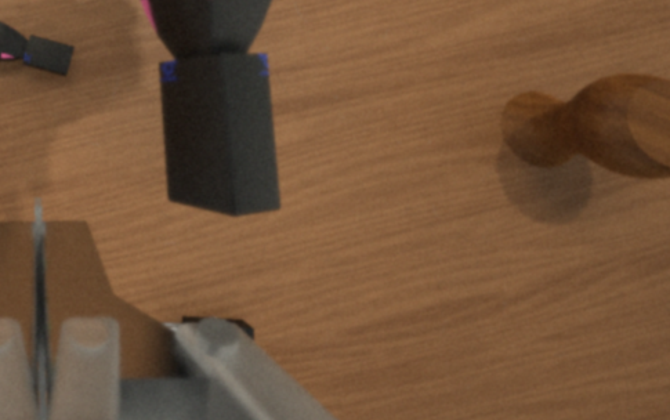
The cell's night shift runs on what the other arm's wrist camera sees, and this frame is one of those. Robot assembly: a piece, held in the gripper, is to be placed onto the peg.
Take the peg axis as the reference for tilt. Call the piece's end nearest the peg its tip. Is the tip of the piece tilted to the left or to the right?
The tip is tilted to the right.
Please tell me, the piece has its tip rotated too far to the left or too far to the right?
Too far to the right.
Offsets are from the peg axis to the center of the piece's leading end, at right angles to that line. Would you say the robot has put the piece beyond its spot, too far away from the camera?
No
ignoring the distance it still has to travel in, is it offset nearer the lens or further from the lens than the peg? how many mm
nearer the lens, 14.8 mm
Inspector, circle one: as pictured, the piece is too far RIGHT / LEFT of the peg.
Right
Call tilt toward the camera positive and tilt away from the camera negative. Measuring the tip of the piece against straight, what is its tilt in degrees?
+4°
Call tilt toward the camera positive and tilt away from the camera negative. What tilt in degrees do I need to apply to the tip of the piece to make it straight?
-4°
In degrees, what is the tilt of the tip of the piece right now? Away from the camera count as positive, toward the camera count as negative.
-4°
